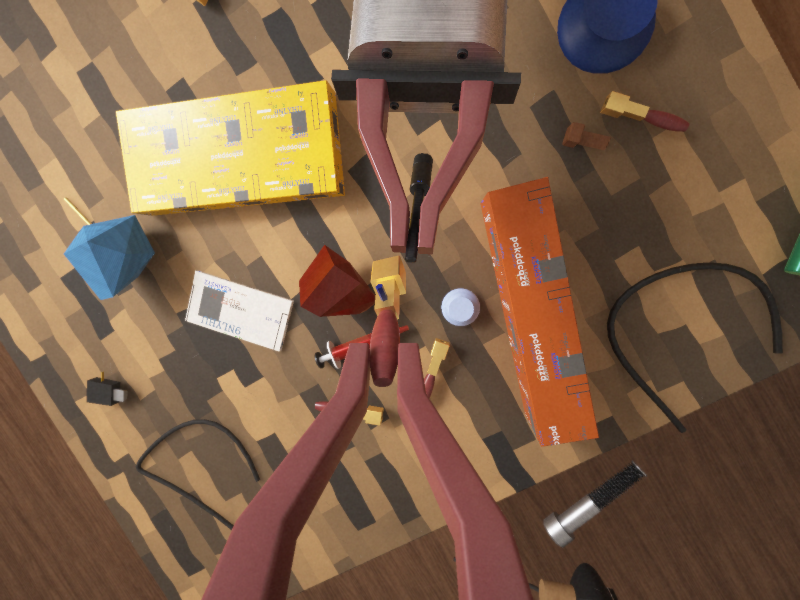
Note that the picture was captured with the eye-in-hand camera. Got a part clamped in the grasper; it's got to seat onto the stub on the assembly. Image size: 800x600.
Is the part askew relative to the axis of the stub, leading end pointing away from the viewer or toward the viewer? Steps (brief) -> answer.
If it were straight, the part would be seen about 45° from end-on
It's seen about 37° from end-on
Its rear end leans 45 - 37 = 8° toward the viewer, so its leading end points away from the viewer
Final answer: Away
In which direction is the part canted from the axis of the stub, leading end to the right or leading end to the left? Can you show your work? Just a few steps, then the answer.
Leading end at (389, 267)
50 mm back along its center line: (384, 351)
If it were straight, that would be at (373, 361)
The difference has a component of 10.2 px to the right
At about 2.73 px/mm, that's 10.2 / 2.73 = 3.7 mm
Its rear end leans asin(3.7 / 50) = 4° that way, so its leading end points to the left
Final answer: Left
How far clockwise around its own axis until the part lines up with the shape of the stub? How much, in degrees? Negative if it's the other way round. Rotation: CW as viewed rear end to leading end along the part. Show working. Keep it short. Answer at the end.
Across its leading end, its midline runs from (376, 270) to (403, 264)
Matched to the stub, that would run from (375, 267) to (403, 267)
So it's rolled about 15° anticlockwise
Final answer: 15
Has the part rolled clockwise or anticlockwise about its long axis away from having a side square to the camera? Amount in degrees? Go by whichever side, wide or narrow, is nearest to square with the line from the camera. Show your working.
Across its leading end, its midline runs from (376, 270) to (403, 264)
Square to the camera, that would run from (375, 266) to (403, 268)
So it's rolled about 20° anticlockwise
Final answer: Anticlockwise, 20°
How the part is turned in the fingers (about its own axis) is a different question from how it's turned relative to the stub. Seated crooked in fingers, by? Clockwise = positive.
-15°
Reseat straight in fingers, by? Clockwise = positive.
+15°
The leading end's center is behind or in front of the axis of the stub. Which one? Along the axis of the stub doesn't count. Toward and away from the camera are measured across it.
Behind
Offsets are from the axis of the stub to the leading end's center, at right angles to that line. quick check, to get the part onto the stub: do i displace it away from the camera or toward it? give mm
toward the camera, 4.7 mm
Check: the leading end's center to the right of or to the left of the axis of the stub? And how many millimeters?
Left, 8.9 mm
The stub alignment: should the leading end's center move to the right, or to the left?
Right
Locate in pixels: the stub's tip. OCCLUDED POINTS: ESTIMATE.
(410, 261)
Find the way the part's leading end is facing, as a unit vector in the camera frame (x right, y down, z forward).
[0.02, -0.67, 0.74]
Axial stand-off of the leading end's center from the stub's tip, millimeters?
1.5 mm
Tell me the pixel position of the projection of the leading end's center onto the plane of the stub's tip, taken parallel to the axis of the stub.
(390, 265)
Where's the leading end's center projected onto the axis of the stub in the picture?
(410, 263)
